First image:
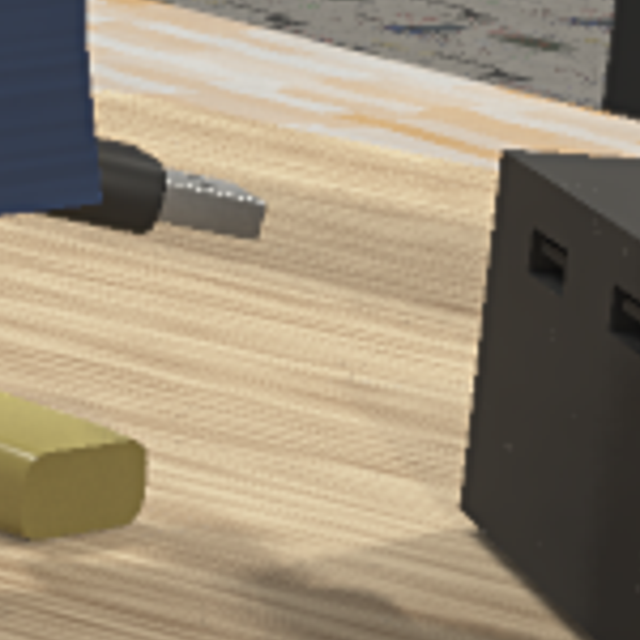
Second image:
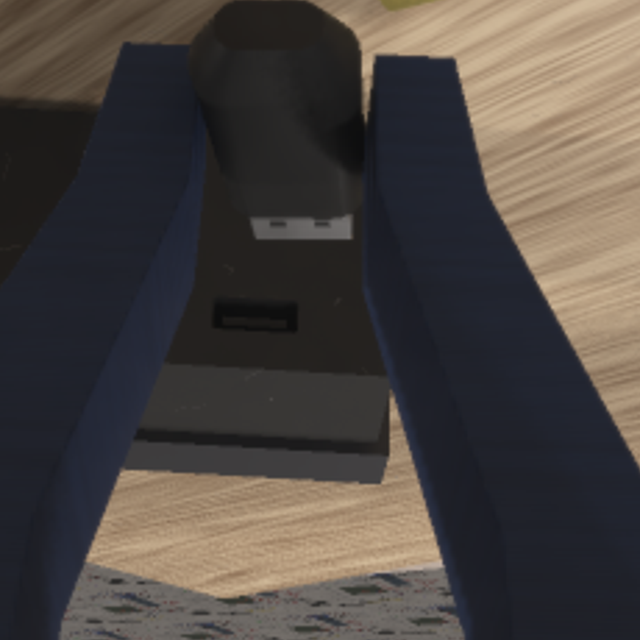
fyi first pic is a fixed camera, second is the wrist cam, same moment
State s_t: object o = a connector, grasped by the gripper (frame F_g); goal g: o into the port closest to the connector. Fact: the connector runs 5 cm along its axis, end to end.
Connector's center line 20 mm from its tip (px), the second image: [292, 159]
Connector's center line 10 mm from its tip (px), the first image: [159, 194]
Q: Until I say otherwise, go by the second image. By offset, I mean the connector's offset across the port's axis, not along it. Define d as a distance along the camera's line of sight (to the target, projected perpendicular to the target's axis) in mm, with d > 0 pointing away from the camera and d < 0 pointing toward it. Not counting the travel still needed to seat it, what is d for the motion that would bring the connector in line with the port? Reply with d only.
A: 2.5
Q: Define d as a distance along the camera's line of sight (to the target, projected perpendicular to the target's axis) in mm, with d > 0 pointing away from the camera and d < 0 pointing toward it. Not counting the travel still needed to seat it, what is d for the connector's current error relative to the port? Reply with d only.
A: -2.5
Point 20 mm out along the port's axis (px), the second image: [254, 251]
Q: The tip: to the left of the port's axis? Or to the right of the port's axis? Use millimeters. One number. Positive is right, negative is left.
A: 6.2
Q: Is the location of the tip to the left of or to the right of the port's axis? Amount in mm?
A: Right, 6.2 mm
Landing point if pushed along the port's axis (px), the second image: [296, 331]
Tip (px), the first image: [245, 212]
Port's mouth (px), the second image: [255, 314]
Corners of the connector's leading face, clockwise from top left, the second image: [256, 206], [352, 206], [351, 240], [254, 240]
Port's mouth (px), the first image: [547, 262]
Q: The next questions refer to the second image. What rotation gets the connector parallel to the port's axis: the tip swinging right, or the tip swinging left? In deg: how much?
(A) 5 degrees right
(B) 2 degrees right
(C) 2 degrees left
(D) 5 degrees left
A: D
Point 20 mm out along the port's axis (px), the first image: [371, 251]
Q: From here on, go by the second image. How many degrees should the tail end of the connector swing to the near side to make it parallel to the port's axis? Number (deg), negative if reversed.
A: -9
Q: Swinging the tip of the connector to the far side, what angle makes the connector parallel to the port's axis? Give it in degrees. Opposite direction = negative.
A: -9
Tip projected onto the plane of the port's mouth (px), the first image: [532, 229]
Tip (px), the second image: [303, 223]
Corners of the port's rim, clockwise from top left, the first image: [532, 226], [568, 251], [562, 298], [527, 272]
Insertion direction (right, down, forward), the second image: [-0.03, 0.49, 0.87]
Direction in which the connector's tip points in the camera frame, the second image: [0.06, 0.35, 0.94]
